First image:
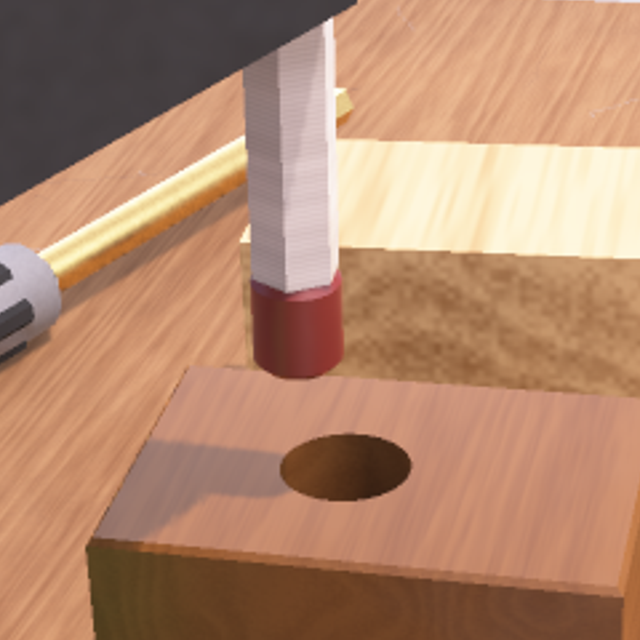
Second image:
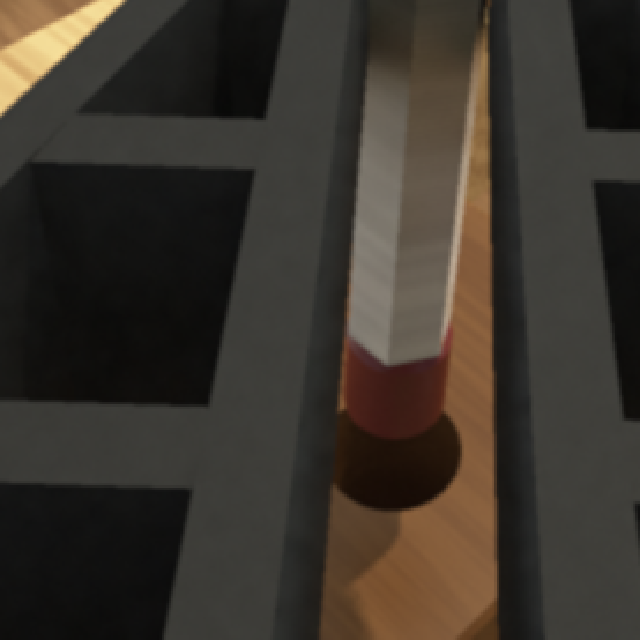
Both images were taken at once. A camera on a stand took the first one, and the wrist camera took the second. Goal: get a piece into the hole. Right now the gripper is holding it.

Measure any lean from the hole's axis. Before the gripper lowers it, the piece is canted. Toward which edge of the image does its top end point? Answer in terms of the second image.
Right
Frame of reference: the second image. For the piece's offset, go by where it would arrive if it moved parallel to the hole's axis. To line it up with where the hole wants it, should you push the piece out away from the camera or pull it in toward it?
Push out
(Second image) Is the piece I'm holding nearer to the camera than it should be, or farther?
It's nearer than it should be.
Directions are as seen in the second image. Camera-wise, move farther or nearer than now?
Farther
